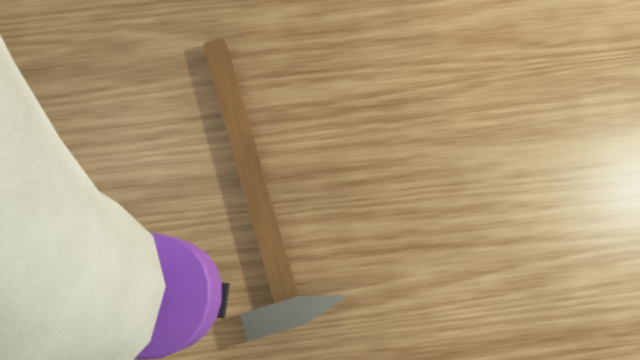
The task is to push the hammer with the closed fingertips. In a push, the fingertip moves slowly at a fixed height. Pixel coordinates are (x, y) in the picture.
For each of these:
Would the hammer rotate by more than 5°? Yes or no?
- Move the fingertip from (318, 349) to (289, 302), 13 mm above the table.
No
